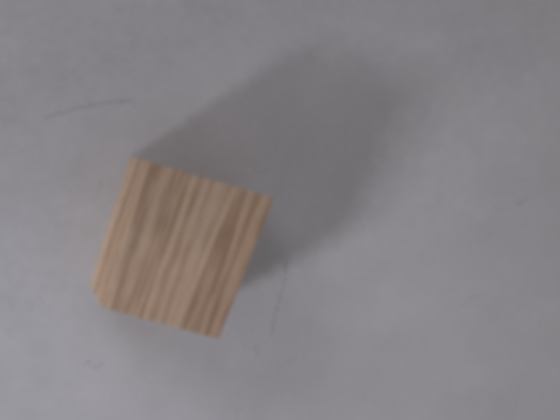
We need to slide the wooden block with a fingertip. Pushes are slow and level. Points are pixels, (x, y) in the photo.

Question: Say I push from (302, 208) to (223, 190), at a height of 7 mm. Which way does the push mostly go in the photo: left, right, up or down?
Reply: left

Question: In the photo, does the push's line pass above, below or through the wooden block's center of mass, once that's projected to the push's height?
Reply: Above it

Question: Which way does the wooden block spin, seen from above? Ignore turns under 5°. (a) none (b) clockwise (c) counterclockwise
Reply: c
